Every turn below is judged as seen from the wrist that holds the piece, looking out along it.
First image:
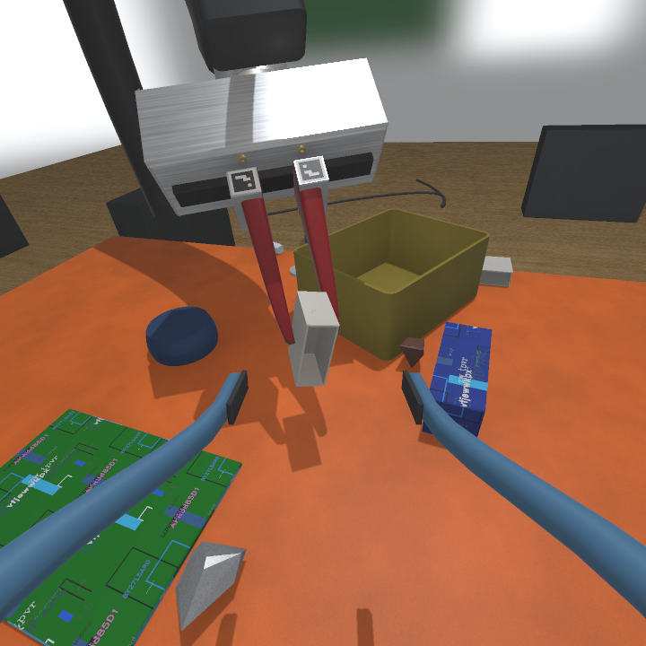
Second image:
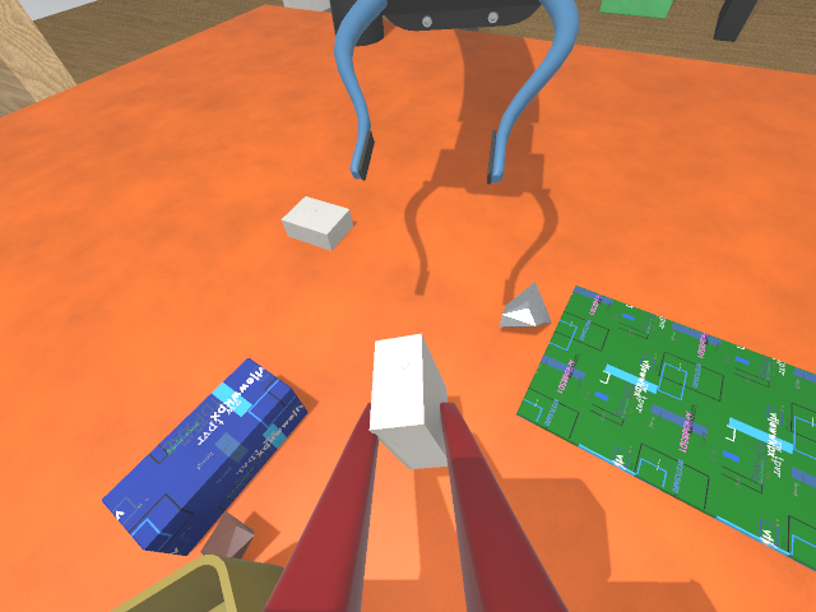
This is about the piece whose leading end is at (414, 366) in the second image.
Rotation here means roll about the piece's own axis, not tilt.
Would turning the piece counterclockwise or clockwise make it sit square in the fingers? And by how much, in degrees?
clockwise, 16 degrees
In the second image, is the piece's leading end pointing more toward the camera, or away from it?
away
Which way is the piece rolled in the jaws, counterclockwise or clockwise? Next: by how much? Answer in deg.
counterclockwise, 16 degrees
